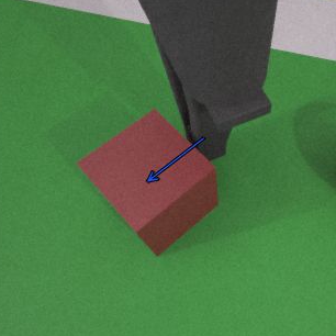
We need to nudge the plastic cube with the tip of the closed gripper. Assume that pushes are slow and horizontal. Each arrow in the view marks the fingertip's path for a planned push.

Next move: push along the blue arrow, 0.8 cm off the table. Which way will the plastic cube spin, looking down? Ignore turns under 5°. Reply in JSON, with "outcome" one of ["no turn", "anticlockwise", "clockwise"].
{"outcome": "anticlockwise"}
